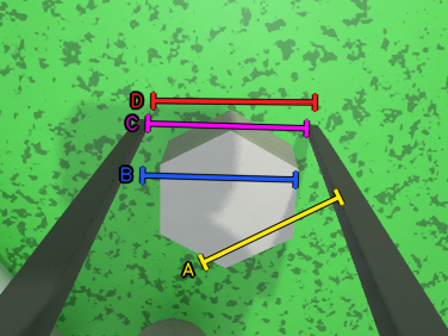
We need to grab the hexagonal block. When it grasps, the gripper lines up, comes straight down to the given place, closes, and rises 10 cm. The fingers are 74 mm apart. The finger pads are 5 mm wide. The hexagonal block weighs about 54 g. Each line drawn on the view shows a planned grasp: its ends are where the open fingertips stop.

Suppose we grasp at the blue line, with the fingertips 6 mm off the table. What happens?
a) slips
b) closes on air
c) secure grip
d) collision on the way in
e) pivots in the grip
c
